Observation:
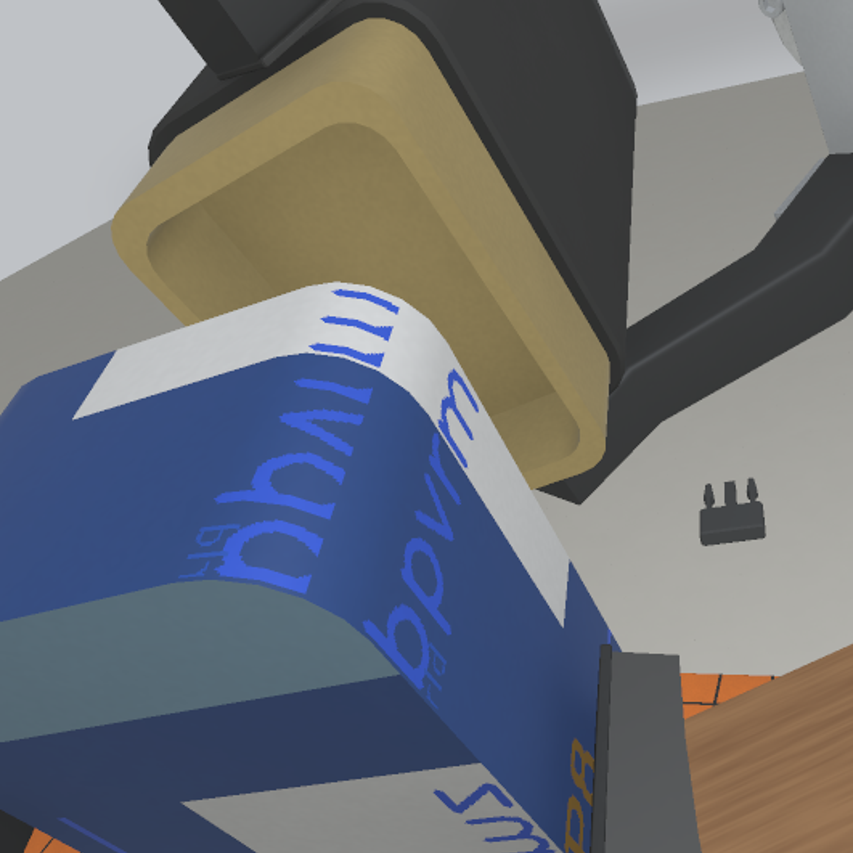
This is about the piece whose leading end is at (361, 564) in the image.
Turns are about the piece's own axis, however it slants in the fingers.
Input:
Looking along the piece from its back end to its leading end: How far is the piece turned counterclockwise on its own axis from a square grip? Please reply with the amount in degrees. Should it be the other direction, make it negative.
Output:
21
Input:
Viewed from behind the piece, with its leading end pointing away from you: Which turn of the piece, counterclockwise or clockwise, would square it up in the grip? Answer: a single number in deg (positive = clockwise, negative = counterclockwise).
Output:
21
